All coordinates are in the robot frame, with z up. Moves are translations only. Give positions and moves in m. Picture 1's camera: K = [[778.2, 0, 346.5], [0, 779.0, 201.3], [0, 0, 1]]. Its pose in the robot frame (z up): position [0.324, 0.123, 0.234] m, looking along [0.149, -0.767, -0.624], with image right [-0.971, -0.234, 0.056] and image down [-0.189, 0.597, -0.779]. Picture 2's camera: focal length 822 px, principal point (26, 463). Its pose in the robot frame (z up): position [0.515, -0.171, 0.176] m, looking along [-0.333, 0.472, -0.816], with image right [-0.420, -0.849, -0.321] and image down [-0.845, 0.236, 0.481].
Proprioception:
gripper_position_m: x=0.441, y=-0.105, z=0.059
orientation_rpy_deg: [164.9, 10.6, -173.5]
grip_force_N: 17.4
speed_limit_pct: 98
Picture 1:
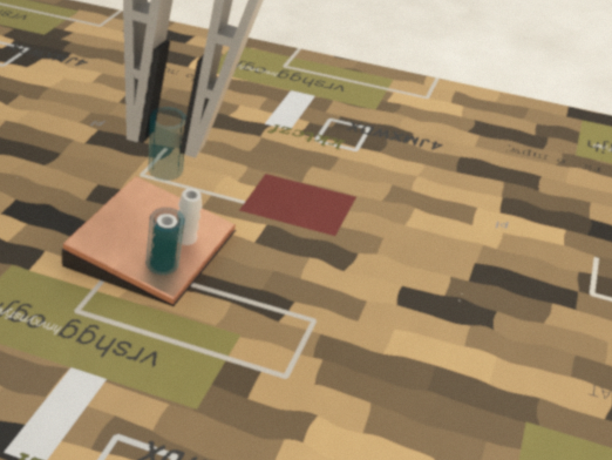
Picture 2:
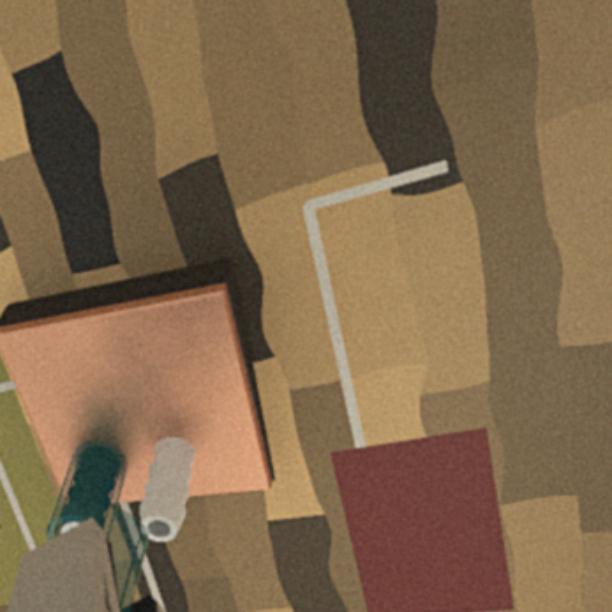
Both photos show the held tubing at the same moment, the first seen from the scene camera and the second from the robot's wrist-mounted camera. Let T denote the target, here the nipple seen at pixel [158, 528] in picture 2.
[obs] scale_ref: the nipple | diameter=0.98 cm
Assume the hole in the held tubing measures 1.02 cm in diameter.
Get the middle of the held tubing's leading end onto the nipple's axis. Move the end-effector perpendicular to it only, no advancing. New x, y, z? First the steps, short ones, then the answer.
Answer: Now at x=0.441, y=-0.105, z=0.059
Move by x=-0.011, y=-0.003, z=-0.002
x: 0.441 - 0.011 = 0.430
y: -0.105 - 0.003 = -0.108
z: 0.059 - 0.002 = 0.057
=> x=0.430, y=-0.108, z=0.057

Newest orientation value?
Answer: [164.9, 10.6, -173.5]
